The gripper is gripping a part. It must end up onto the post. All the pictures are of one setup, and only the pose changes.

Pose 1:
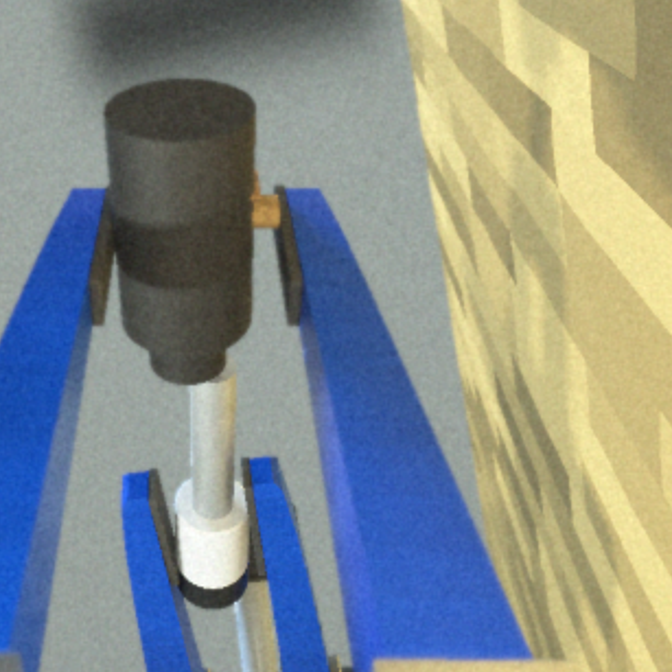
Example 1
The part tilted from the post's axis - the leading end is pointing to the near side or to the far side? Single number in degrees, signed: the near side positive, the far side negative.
0

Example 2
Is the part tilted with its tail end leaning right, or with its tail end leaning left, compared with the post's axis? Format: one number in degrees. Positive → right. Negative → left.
-1

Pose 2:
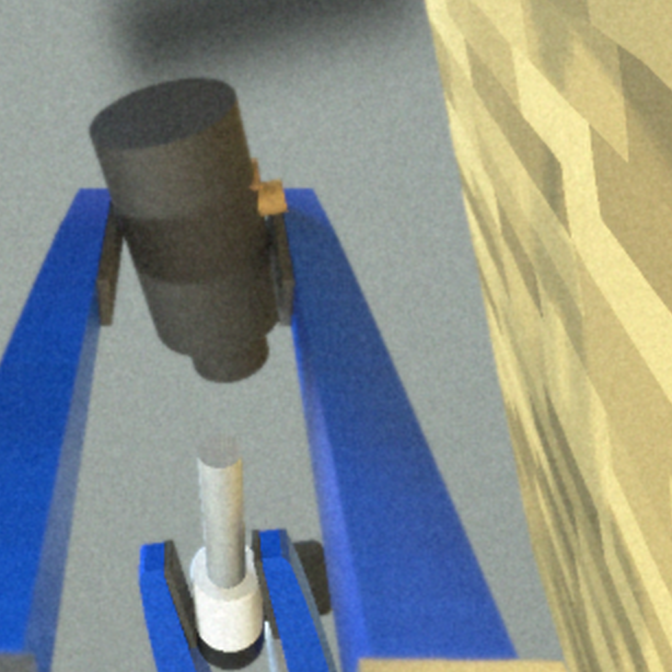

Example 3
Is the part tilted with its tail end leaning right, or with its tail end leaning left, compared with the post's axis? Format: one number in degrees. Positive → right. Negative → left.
-10

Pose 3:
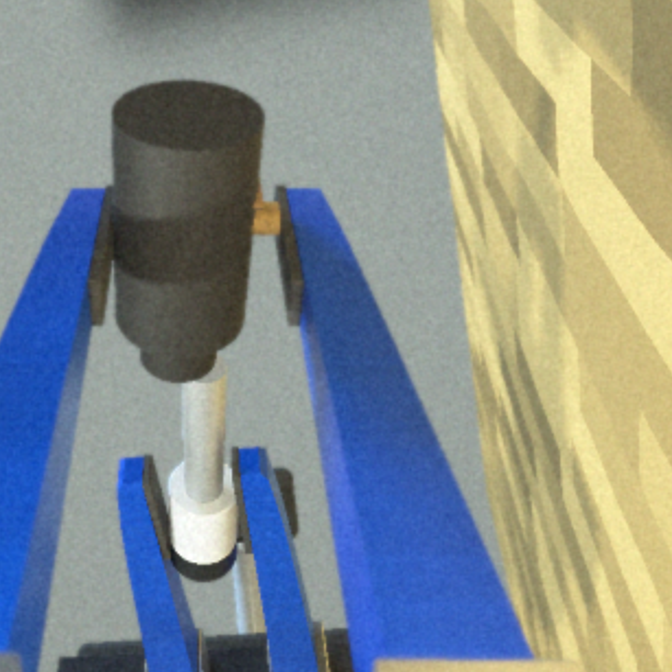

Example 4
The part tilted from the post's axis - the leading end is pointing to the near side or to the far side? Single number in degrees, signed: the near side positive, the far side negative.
1

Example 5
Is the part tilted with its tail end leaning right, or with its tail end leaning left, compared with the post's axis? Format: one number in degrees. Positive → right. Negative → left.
2
